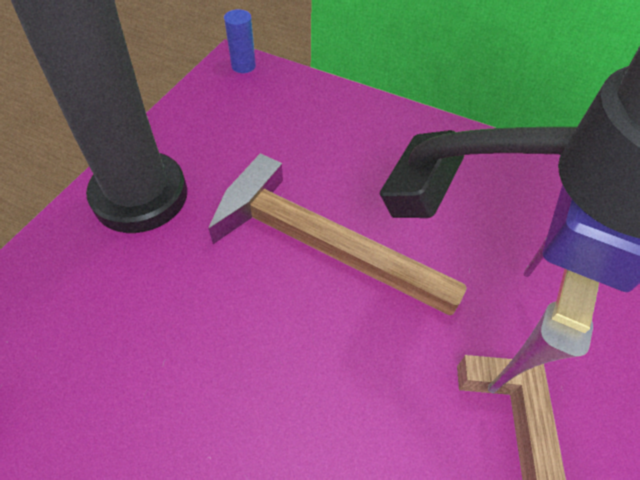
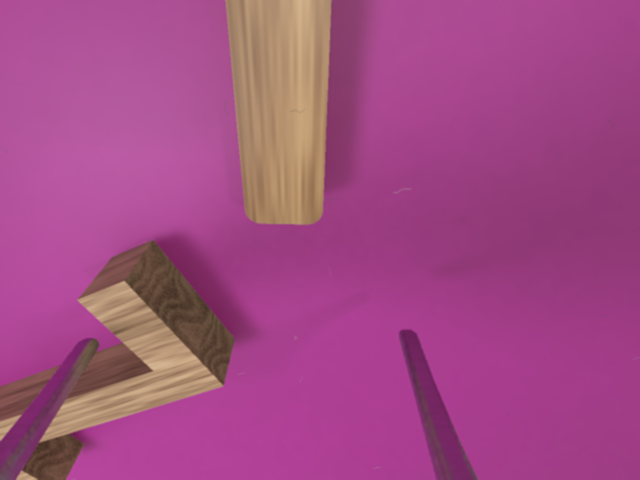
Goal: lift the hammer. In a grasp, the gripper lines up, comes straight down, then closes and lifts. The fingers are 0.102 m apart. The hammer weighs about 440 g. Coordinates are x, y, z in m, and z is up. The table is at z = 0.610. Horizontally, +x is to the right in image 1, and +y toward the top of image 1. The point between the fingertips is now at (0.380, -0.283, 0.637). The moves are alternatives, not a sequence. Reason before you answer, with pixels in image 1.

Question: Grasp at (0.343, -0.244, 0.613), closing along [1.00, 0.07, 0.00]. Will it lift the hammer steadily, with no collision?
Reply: Open fingertips: (387, 300) and (504, 294)
Their height above the table: 0.003 m
Way in: clear.
The fingers overlap it by 0.016 m from their tips.
They meet a corner or a slope.
That's too steep for friction to hold.
Answer: No.

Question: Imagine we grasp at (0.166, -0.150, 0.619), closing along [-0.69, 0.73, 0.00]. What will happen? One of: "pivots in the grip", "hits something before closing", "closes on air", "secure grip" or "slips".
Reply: Open fingertips: (215, 174) and (282, 236)
Their height above the table: 0.009 m
Way in: clear.
The fingers overlap it by 0.016 m from their tips.
Width at the pads: 0.026 m
Once gripped, the pads press on it about 10° from head-on.
Weight: about 440 g
Center of mass: (260, 199), 0.011 m horizontally from the middle of where it's gripped
The pads can hold that.
Answer: secure grip

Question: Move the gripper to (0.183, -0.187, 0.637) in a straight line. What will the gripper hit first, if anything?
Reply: Path of the gripper's tip: (510, 327) to (261, 224)
Height above the table: 0.027 m to 0.027 m
Nothing is in the way.
Answer: Nothing
